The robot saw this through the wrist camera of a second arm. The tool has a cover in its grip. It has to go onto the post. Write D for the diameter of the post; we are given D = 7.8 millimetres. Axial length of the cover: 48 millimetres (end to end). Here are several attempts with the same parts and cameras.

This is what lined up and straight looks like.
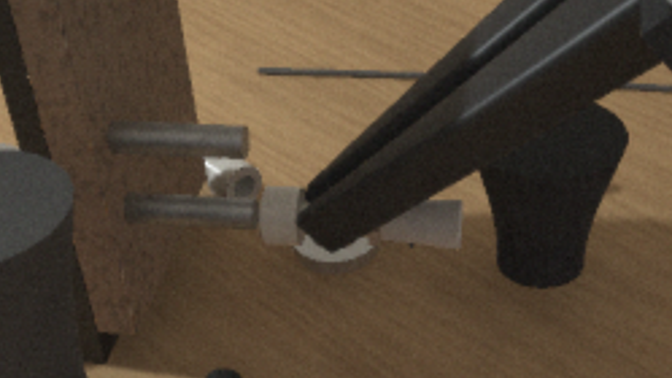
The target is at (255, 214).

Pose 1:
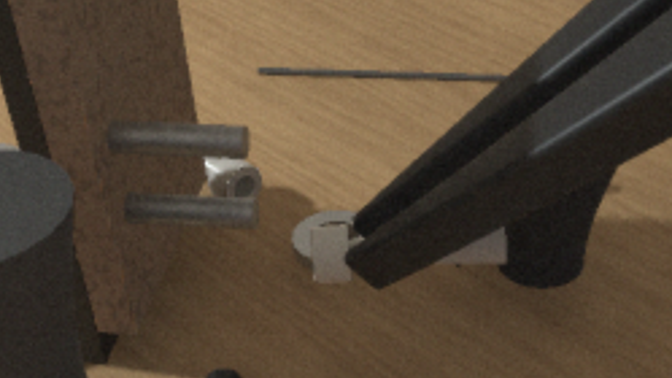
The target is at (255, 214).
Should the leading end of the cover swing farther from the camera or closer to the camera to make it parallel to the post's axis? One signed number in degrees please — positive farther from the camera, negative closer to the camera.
7.0
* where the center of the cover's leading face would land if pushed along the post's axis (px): (260, 252)
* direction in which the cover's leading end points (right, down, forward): [-1.00, 0.09, -0.01]

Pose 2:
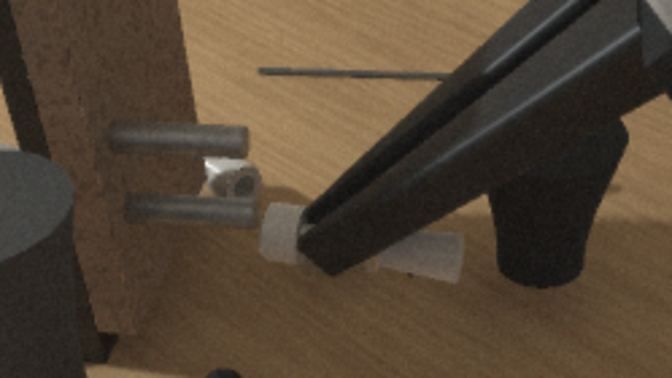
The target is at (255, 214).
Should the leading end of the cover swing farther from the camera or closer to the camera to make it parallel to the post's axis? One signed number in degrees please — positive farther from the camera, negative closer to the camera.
-4.2
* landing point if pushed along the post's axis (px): (255, 230)
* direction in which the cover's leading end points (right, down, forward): [-0.97, -0.15, 0.17]
